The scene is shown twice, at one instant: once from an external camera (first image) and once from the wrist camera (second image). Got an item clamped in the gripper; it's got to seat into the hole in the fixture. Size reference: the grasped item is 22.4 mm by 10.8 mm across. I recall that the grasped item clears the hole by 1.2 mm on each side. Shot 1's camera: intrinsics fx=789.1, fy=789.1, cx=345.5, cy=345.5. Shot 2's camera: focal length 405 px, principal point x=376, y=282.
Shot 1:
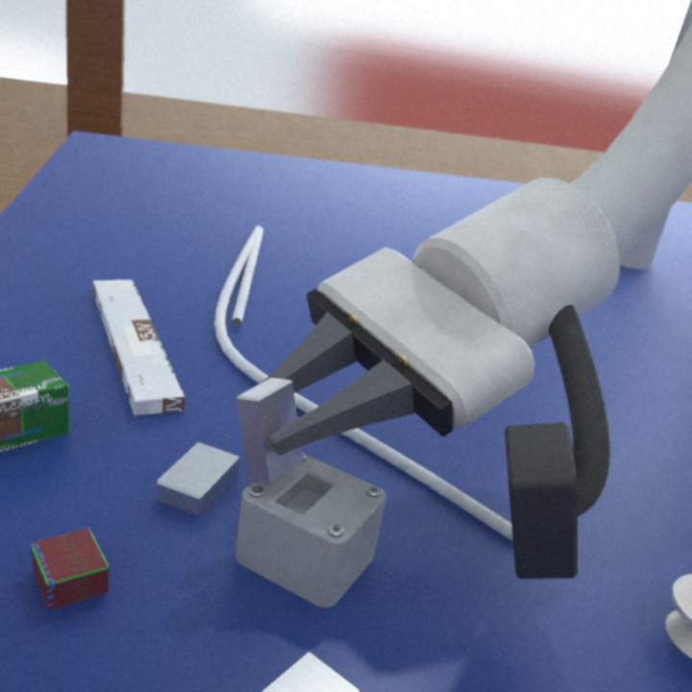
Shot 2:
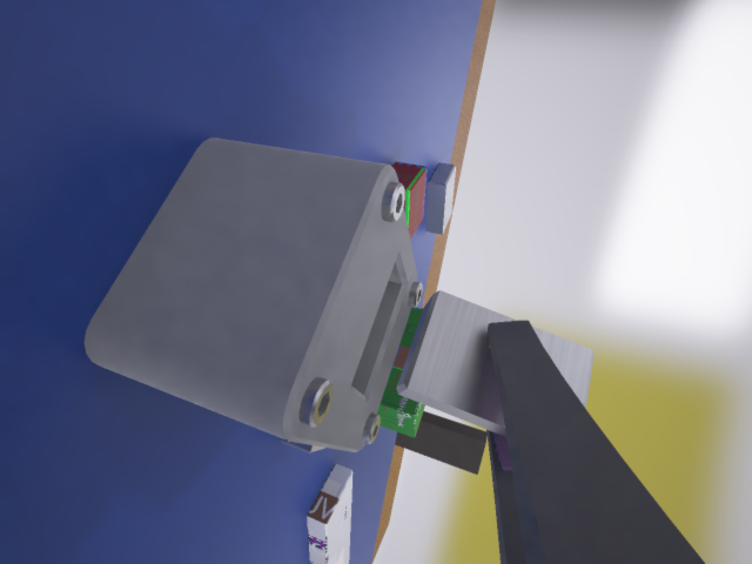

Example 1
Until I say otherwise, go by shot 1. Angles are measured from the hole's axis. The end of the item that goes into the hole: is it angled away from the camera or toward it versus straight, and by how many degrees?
Toward the camera, 10°
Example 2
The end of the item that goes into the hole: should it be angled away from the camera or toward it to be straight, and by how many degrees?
Away from the camera, 10°
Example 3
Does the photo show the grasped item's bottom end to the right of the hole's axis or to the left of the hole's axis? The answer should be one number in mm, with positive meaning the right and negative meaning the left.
-12.5
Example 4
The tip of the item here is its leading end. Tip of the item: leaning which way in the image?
Right
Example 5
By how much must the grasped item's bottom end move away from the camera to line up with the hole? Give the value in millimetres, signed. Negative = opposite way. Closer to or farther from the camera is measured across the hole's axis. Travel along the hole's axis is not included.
-3.8
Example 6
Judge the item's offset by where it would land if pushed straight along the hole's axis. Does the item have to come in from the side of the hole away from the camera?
Yes
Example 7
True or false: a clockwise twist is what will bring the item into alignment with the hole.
False
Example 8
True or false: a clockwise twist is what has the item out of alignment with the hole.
True
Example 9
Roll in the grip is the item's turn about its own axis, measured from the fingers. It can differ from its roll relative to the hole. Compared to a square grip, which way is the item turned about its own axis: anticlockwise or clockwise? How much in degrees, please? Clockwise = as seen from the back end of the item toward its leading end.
anticlockwise, 22 degrees
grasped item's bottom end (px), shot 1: x=276, y=473
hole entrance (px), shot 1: x=305, y=491
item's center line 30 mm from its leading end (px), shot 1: x=267, y=404
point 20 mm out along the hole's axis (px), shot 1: x=311, y=450
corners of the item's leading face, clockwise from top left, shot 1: x=252, y=482, x=282, y=461, x=299, y=464, x=269, y=486
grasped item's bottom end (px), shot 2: x=415, y=341
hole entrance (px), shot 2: x=383, y=328
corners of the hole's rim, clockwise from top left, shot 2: x=398, y=256, x=406, y=285, x=368, y=397, x=353, y=384
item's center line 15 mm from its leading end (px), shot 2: x=478, y=366
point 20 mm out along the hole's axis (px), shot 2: x=487, y=357
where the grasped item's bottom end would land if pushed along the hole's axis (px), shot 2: x=396, y=335
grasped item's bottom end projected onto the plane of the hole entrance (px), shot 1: x=275, y=481
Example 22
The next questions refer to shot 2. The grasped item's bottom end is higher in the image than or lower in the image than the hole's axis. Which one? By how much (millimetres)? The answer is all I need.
lower, 0.7 mm
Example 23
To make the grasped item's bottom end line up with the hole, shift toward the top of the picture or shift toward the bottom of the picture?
up
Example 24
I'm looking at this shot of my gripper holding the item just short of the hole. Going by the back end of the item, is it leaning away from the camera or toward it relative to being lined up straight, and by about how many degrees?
Away from the camera, 16°
